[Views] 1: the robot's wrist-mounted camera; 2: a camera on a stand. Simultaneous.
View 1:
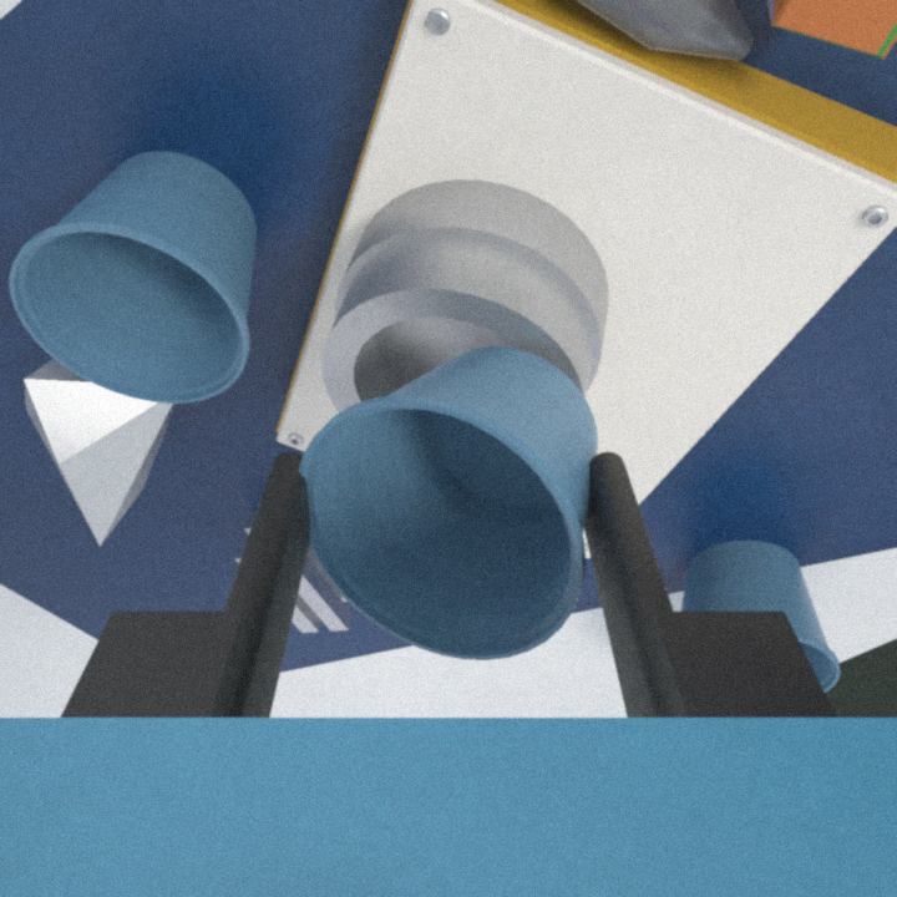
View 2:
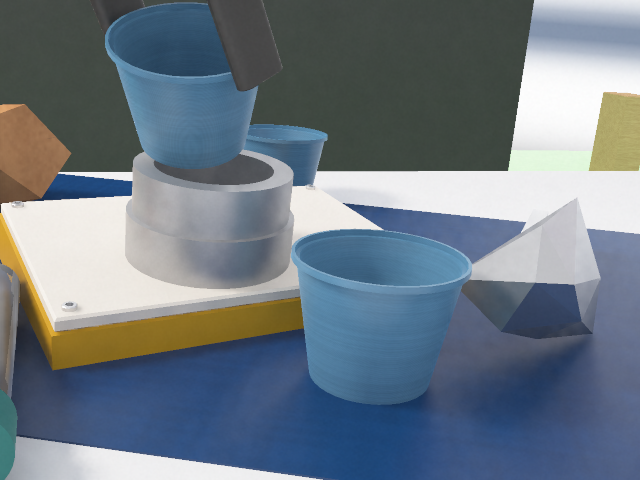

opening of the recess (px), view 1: (450, 393)
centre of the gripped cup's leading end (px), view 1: (508, 430)
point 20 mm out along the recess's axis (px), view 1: (429, 466)
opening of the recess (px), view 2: (214, 166)
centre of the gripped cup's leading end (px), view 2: (193, 138)
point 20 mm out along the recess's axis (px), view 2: (218, 110)
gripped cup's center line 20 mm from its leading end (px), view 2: (191, 89)
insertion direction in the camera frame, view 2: [-0.12, 0.92, 0.36]
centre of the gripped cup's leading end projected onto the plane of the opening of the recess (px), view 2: (192, 155)
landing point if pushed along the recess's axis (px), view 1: (513, 407)
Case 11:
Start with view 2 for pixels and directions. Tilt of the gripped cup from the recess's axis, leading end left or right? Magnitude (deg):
4 degrees right
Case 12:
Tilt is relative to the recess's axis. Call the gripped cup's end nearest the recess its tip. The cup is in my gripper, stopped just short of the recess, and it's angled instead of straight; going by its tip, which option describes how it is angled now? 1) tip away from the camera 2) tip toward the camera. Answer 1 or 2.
1
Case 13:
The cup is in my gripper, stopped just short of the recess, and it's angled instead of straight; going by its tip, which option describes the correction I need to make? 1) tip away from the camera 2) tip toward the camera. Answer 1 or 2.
2
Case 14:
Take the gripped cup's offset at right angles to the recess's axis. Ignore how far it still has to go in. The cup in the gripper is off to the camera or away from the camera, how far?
Away from the camera, 11.0 mm.
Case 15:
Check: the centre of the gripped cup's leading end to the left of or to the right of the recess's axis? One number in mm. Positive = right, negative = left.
-8.0
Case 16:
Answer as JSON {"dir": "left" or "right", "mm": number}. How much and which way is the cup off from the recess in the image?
{"dir": "left", "mm": 8.0}
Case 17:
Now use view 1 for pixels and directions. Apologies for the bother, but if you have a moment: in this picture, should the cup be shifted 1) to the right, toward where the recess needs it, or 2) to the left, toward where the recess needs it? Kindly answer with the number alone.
2
